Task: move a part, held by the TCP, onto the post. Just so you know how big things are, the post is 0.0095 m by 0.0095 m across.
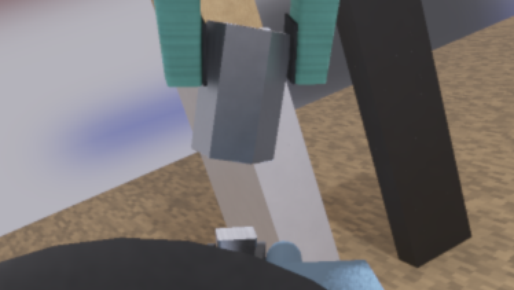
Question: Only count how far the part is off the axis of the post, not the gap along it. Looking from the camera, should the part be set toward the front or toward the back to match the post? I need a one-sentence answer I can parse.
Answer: It should be set toward the back.

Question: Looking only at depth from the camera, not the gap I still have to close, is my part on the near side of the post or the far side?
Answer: It's on the near side.

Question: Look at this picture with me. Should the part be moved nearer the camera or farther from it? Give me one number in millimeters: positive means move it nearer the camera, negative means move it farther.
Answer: -2.9 mm

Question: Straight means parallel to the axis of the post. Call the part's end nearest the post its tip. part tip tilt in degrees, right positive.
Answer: -9

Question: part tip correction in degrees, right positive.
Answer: 9
